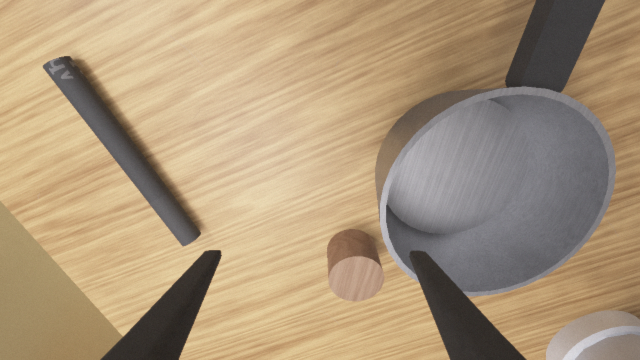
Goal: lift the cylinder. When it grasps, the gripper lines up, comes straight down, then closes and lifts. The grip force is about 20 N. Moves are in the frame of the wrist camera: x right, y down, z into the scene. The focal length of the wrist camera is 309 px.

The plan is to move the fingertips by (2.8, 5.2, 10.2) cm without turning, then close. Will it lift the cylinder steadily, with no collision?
No.

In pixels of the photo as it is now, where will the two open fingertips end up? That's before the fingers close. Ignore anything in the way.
(305, 291) and (407, 291)
